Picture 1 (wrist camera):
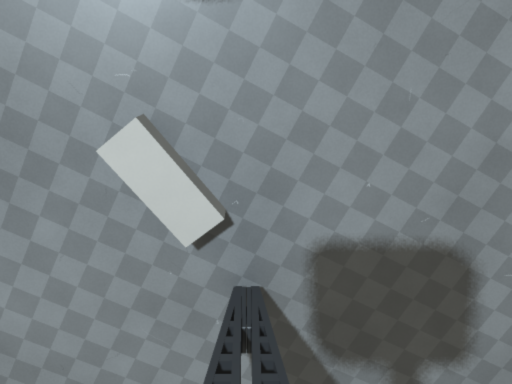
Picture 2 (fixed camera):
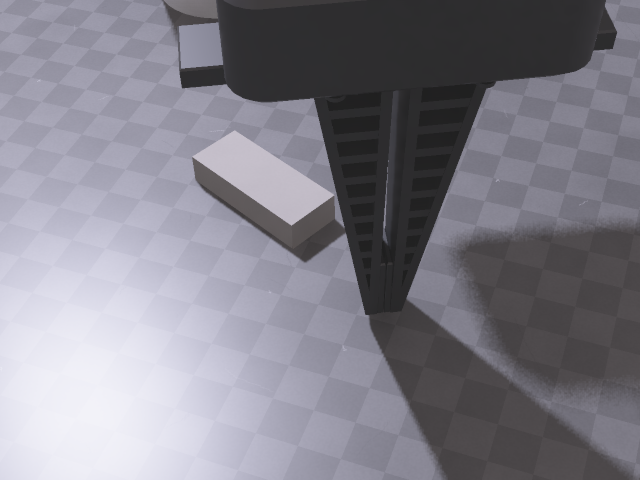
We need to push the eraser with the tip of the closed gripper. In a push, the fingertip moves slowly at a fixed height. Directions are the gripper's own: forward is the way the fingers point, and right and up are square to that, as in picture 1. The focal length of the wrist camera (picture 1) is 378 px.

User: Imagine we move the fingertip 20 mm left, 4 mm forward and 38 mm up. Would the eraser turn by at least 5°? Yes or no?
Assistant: No

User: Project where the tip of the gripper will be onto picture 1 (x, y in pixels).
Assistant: [198, 221]
